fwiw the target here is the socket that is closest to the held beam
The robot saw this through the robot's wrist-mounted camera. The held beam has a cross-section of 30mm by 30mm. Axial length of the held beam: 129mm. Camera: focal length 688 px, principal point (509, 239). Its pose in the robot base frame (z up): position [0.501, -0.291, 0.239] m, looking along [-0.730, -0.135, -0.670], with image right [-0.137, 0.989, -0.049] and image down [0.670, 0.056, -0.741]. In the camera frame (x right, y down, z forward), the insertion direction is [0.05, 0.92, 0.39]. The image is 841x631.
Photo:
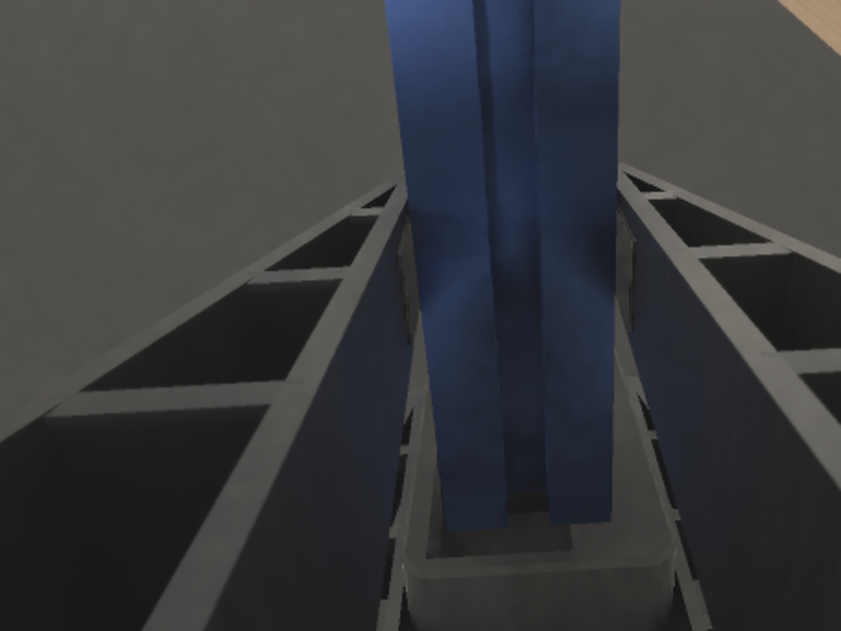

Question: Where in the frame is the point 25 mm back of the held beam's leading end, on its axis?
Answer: (519, 364)
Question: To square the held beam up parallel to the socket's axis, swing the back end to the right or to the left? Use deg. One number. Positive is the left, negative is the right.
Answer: 0
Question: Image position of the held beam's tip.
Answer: (525, 468)
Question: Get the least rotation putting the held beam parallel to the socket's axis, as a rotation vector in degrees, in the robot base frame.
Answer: [0, -1, 0]
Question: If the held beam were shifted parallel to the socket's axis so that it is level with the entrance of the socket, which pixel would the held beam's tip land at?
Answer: (527, 510)
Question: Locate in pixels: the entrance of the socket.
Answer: (502, 496)
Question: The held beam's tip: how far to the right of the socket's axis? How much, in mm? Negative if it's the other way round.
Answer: 5.0
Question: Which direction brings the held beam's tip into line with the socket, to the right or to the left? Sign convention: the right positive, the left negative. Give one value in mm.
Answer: -5.0
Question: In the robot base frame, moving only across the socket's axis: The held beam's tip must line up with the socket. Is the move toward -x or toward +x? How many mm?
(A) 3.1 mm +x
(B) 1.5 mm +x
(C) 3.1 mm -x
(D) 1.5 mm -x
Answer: C
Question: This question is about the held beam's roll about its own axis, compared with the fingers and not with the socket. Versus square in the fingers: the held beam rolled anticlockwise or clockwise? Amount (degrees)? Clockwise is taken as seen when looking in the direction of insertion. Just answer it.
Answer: 0 degrees
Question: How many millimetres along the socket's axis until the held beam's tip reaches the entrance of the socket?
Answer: 11.2 mm
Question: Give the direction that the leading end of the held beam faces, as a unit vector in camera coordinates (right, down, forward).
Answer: [0.05, 0.91, 0.41]
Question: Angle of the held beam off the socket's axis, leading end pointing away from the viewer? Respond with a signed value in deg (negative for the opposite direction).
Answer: 1
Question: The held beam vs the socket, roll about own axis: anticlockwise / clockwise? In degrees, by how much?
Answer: 0 degrees
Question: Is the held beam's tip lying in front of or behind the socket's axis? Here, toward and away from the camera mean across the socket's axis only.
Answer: In front
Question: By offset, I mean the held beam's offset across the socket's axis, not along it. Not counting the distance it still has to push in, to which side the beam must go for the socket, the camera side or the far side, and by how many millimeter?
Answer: To the far side, 4.4 mm.
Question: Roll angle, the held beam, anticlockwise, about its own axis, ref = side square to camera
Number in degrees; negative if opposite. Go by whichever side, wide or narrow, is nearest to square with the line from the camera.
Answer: 1
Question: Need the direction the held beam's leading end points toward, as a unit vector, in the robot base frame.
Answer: [0.30, 0.04, -0.95]
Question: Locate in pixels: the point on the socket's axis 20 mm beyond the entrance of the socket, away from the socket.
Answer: (497, 420)
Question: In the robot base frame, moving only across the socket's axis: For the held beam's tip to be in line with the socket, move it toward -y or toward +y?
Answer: -y
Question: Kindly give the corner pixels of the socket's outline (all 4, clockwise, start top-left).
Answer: (436, 452), (566, 445), (582, 549), (425, 559)
